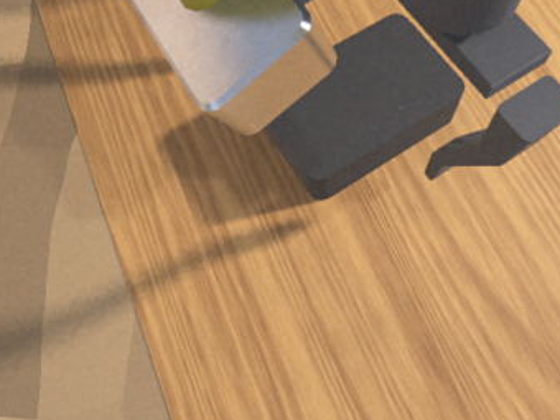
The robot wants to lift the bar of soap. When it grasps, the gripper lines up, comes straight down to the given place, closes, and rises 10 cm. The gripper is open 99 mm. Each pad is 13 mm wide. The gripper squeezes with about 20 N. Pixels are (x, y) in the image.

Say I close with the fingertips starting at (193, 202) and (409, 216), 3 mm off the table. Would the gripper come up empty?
Yes
